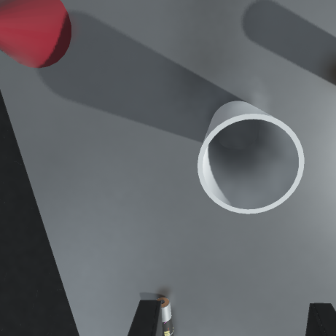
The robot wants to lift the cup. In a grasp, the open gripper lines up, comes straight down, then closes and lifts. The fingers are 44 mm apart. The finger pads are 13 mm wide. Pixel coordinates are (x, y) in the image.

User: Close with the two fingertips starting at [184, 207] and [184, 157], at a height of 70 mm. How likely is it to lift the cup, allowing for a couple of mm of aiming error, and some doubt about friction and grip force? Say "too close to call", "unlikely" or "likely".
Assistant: unlikely
